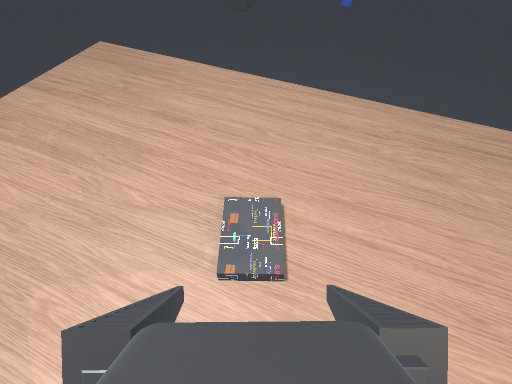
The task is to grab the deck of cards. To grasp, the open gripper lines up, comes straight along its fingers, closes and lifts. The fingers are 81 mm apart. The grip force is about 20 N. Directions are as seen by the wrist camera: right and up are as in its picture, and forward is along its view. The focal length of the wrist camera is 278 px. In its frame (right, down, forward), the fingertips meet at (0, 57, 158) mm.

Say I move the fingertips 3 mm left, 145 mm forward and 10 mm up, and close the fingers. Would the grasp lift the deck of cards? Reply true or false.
true

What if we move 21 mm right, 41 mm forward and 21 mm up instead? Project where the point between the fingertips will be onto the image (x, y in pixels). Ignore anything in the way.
(284, 243)

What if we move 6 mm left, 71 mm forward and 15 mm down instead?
(248, 280)

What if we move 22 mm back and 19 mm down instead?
(255, 349)

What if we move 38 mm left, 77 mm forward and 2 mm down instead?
(210, 262)

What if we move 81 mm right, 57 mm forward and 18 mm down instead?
(359, 289)

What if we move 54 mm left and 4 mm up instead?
(159, 285)

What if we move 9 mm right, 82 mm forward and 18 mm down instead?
(265, 279)

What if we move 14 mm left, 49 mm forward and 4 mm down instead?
(236, 273)
